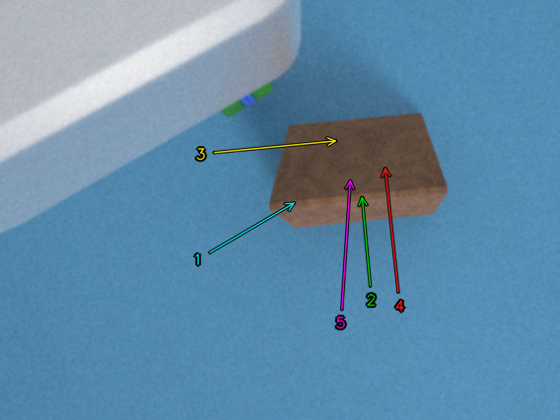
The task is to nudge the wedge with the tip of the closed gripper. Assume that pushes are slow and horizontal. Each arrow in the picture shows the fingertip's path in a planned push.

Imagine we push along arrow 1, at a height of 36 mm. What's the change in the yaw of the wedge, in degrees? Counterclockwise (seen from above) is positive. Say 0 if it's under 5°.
0
